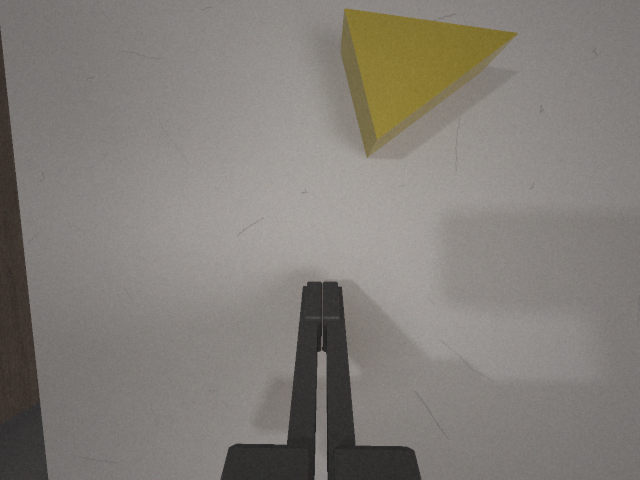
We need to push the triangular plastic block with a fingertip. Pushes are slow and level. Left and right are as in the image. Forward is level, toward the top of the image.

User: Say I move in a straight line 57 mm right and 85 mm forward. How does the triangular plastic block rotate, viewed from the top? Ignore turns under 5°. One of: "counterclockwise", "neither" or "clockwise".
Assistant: counterclockwise

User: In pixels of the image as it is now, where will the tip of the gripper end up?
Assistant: [476, 68]

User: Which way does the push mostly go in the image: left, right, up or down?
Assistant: up

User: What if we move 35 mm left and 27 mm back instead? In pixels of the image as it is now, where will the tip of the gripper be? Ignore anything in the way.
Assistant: [229, 368]

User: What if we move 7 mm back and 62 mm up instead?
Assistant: [321, 459]

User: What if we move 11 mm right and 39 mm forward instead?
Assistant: [352, 193]

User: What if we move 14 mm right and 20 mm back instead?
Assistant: [359, 351]
